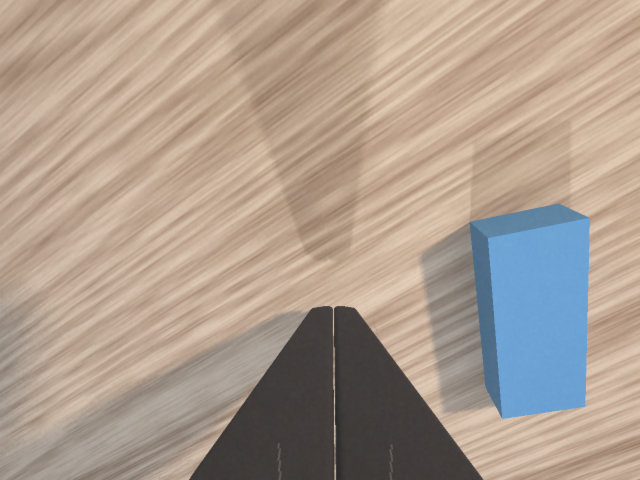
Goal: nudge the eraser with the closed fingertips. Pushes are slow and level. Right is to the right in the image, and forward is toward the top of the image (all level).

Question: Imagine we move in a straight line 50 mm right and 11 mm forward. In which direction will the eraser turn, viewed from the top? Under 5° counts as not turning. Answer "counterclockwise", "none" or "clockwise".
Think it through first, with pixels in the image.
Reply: The push goes from [333, 311] to [542, 274].
In the image, it goes mostly right.
The center of mass is at [529, 316]. Projected to the push's height, it's at [532, 320].
The push's line passes above the center of mass.
Pushing right, above the center of mass, turns it clockwise.
Answer: clockwise

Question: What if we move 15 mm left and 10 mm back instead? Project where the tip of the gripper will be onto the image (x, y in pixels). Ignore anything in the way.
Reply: [275, 344]
